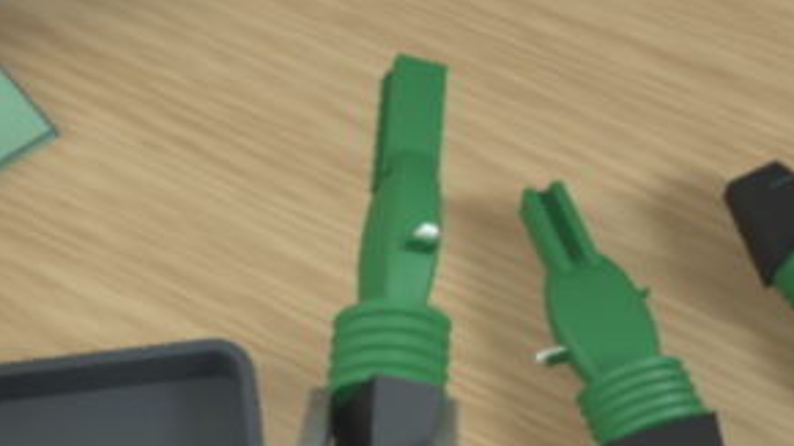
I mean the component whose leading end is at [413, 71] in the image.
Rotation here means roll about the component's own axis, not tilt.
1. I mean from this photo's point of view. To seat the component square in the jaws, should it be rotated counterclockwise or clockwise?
counterclockwise
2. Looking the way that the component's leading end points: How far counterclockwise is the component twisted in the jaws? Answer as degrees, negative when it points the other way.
-19
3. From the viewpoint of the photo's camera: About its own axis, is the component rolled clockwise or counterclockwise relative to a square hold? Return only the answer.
clockwise
